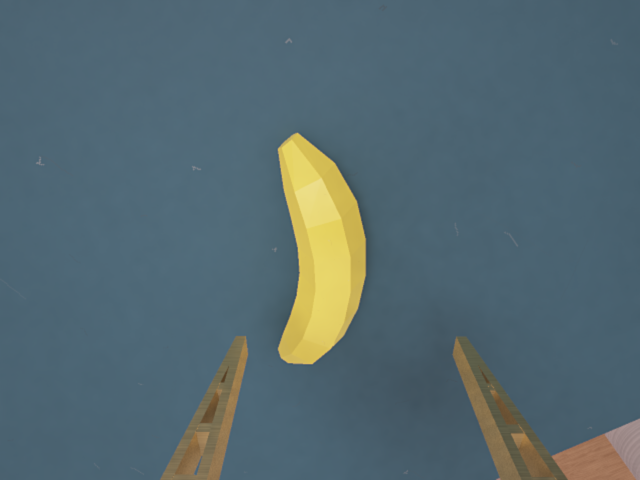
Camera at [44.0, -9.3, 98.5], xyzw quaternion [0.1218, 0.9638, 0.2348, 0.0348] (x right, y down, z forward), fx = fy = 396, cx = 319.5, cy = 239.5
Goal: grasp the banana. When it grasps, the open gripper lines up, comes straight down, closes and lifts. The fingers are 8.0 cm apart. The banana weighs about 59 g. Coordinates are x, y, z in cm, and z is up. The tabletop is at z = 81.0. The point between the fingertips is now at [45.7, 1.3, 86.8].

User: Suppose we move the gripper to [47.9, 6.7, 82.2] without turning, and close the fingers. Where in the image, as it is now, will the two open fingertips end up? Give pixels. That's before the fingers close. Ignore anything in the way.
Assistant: [256, 366] and [400, 367]

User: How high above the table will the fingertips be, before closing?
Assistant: 1.2 cm

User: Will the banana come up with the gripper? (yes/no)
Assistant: no

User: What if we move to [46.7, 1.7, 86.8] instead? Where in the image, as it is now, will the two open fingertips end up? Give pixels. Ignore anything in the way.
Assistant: [224, 356] and [428, 357]

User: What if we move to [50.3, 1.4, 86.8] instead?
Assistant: [139, 369] and [337, 369]
